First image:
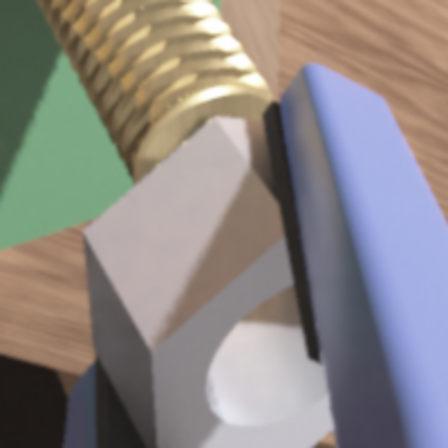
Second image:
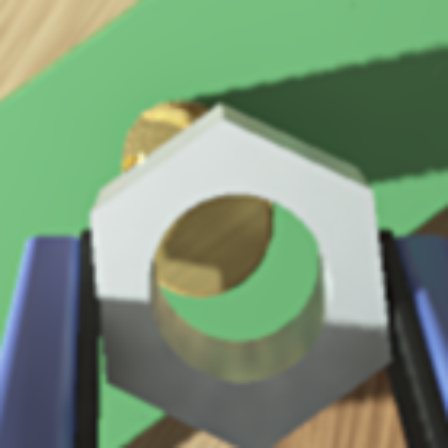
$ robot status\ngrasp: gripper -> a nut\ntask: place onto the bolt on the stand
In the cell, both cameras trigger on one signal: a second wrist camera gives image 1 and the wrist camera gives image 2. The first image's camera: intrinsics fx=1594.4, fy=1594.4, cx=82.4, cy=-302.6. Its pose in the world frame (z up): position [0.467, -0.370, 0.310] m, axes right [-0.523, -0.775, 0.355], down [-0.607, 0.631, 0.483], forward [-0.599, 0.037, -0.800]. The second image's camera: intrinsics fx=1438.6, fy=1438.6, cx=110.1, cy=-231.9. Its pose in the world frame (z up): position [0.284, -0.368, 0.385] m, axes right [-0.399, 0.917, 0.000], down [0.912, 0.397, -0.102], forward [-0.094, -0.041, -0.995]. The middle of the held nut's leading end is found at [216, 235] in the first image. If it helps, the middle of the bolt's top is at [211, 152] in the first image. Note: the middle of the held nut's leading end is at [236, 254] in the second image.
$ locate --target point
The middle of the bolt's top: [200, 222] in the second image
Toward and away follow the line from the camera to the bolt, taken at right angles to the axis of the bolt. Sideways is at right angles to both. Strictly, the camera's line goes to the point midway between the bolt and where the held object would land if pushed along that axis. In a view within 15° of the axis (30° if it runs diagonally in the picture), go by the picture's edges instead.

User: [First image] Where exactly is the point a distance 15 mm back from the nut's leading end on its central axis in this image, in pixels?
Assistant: [284, 337]
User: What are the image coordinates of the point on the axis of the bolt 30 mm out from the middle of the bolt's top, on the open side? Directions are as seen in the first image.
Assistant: [334, 361]
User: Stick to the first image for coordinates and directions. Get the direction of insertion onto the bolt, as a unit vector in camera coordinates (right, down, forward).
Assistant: [-0.36, -0.48, 0.80]
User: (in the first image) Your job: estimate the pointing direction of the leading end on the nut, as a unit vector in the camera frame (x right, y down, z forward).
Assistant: [-0.40, -0.43, 0.81]
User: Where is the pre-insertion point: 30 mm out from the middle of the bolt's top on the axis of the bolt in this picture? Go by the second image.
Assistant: [217, 280]
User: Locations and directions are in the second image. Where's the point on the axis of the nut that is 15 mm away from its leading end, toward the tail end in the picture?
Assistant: [238, 282]
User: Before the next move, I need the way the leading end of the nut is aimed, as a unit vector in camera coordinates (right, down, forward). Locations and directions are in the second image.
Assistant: [0.07, 0.12, 0.99]
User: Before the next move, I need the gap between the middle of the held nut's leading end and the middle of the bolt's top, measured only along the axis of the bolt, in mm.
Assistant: 10 mm
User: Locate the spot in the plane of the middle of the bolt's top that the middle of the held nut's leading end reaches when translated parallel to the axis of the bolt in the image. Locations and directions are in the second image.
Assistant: [229, 237]
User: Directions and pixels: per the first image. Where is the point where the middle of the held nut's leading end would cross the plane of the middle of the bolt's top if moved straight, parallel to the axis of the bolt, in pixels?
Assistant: [182, 174]
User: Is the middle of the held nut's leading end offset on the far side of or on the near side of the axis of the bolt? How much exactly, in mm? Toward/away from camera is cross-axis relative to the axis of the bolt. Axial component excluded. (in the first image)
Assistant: Far side, 1 mm
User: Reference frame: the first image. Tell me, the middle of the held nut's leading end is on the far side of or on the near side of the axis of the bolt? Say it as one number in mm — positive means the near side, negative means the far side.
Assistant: -1
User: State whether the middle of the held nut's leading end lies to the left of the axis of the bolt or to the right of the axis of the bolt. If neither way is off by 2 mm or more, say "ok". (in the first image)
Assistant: Left
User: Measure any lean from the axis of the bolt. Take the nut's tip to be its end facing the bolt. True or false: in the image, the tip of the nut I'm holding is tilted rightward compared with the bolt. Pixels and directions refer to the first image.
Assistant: False
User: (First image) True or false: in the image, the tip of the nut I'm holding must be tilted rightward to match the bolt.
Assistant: True
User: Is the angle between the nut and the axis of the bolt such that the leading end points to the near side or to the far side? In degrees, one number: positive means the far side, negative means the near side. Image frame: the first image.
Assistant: 1.2
